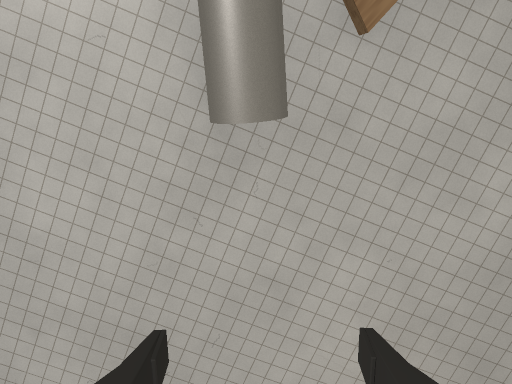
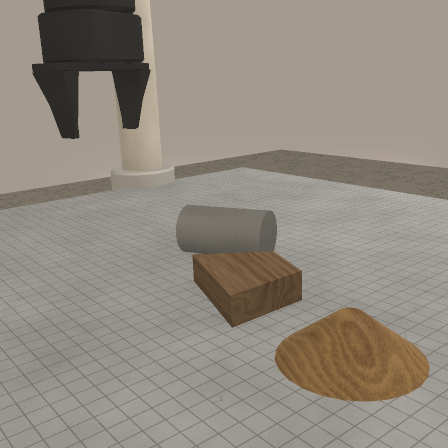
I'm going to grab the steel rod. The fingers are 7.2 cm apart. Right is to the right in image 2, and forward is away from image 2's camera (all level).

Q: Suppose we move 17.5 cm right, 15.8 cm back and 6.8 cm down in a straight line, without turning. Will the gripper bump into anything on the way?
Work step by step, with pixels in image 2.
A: Path of the gripper's tip: (102, 133) to (348, 262)
Height above the table: 9.8 cm to 3.0 cm
Nothing is in the way.
Answer: No
